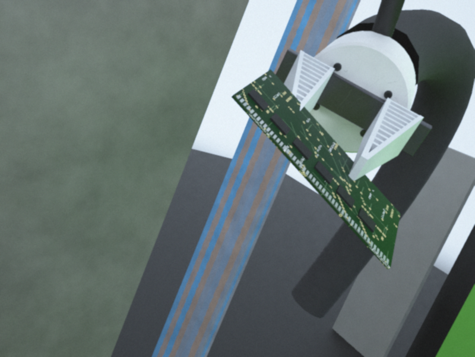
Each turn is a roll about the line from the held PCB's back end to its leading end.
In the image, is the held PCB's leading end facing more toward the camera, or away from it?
Toward
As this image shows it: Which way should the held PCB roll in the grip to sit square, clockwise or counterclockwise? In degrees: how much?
Counterclockwise, 20 degrees
